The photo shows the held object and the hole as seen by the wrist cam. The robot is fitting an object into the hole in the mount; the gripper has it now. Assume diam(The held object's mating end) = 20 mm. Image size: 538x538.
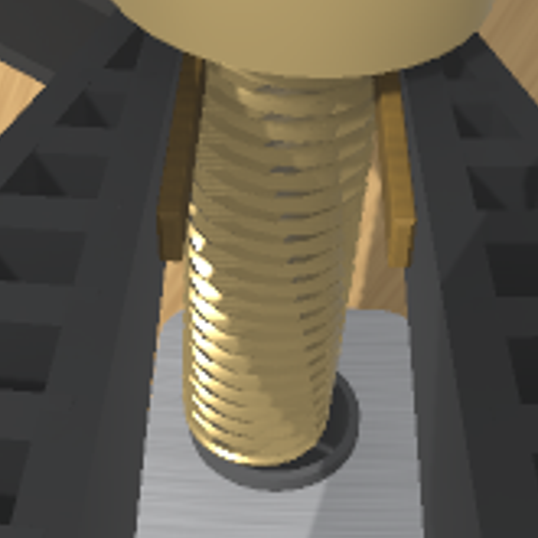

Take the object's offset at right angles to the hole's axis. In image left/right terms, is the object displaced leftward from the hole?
Yes
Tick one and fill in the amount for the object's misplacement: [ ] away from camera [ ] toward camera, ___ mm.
Toward camera, 1.3 mm
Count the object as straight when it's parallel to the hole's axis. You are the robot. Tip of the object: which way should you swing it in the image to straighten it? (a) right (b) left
a
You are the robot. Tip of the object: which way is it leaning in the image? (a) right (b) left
b
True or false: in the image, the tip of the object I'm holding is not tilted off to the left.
False
